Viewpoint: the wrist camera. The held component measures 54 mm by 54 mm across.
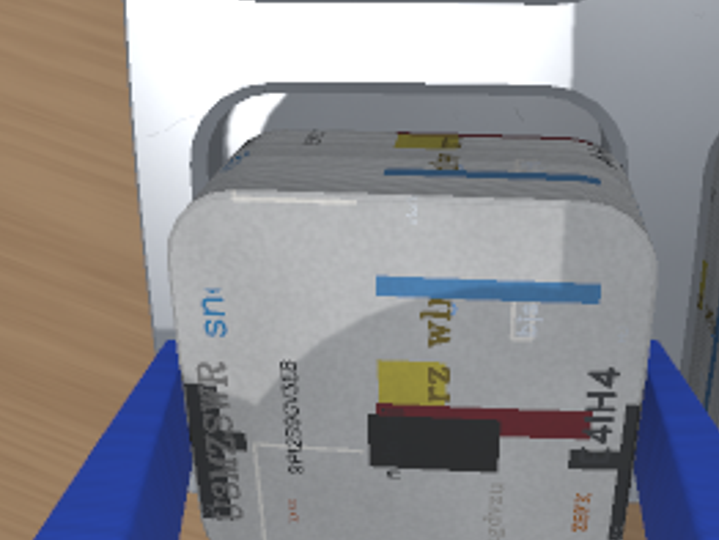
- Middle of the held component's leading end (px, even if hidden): [424, 320]
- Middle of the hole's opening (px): [407, 292]
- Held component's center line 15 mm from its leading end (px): [414, 374]
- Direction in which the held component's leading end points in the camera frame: [0.08, -0.37, 0.93]
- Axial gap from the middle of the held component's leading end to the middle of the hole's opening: 5.6 mm
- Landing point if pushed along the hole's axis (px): [425, 302]
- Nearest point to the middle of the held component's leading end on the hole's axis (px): [405, 309]
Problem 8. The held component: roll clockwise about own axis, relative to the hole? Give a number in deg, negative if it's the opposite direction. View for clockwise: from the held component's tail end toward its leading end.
0
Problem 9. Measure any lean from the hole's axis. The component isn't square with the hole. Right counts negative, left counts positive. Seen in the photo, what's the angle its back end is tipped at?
3°
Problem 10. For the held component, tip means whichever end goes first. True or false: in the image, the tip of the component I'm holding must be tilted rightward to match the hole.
False
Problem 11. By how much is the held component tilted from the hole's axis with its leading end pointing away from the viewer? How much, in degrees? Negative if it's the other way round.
-1
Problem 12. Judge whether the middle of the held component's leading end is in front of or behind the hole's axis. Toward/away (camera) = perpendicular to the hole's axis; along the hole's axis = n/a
Behind
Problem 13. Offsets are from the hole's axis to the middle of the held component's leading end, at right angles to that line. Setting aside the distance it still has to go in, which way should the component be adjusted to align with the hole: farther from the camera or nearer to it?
Nearer
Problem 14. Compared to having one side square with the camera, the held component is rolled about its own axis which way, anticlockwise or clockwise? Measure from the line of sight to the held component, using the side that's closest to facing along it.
Anticlockwise
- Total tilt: 3°
